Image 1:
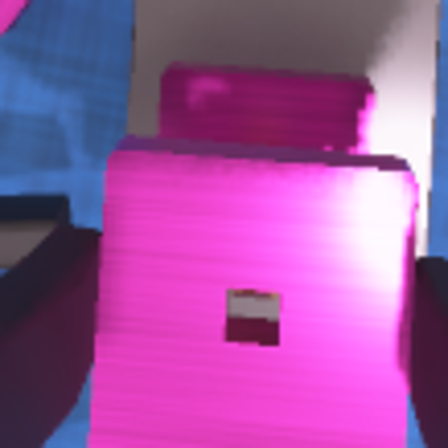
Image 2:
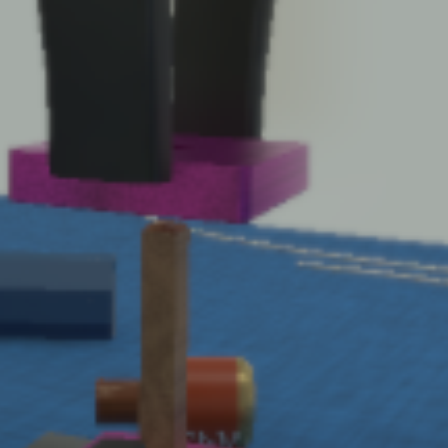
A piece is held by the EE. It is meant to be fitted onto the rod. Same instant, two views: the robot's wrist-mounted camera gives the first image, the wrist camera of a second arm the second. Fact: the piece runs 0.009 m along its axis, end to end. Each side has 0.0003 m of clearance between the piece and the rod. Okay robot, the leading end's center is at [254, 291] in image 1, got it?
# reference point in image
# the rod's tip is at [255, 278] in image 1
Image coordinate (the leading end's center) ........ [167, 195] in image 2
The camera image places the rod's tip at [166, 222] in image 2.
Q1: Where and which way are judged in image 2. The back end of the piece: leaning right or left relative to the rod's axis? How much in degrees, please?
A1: 0°
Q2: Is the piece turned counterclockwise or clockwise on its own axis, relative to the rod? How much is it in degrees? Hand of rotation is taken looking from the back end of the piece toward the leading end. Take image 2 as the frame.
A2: 0°
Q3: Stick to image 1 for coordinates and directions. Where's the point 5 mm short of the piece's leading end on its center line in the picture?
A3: [253, 305]
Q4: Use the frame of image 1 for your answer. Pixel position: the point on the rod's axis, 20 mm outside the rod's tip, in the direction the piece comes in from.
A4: [251, 335]
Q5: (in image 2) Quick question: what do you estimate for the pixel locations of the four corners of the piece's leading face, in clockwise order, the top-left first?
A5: [3, 201], [108, 173], [310, 188], [246, 225]
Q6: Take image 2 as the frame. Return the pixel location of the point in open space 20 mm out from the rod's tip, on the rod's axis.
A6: [168, 110]
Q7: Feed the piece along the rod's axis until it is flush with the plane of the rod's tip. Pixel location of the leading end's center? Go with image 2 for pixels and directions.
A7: [166, 222]
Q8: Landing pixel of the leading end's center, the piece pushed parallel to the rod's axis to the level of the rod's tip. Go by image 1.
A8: [255, 279]
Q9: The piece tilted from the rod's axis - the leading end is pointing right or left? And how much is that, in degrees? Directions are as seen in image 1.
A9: 0°
